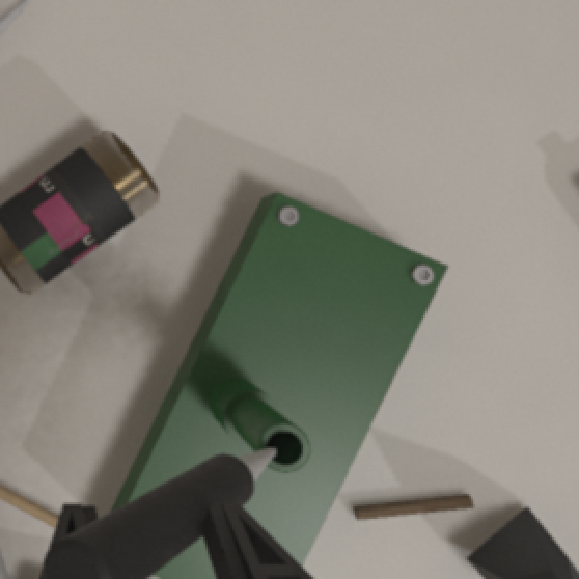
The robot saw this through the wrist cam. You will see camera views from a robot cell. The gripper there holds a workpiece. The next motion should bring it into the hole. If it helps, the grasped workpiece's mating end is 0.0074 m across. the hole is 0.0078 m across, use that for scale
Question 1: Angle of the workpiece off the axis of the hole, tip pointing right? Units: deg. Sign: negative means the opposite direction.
26.0
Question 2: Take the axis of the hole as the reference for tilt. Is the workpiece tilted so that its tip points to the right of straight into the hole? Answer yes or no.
yes
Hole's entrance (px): (284, 447)
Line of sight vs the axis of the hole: 16.9 degrees
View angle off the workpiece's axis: 17.9 degrees
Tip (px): (272, 451)
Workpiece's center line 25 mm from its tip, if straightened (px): (302, 480)
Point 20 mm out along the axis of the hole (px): (308, 470)
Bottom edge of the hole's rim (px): (285, 465)
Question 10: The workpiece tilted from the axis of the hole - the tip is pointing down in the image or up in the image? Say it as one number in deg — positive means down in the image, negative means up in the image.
0.8
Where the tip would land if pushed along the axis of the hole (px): (272, 450)
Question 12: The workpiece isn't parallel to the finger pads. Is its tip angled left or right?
Right
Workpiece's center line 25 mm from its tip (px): (239, 472)
